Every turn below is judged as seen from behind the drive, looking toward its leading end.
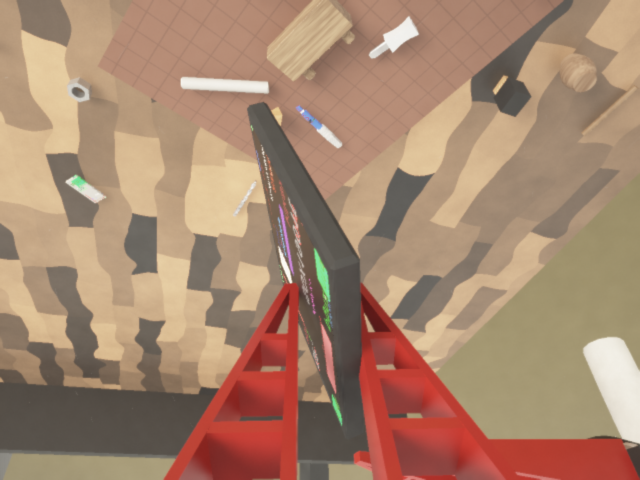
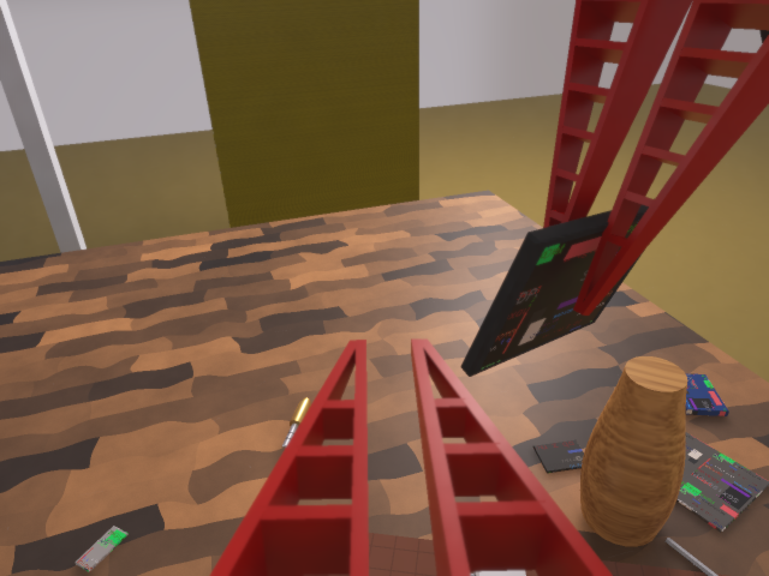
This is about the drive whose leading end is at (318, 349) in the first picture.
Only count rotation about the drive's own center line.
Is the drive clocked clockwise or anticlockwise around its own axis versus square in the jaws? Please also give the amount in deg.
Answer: Anticlockwise, 19°
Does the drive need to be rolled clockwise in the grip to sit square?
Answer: Yes
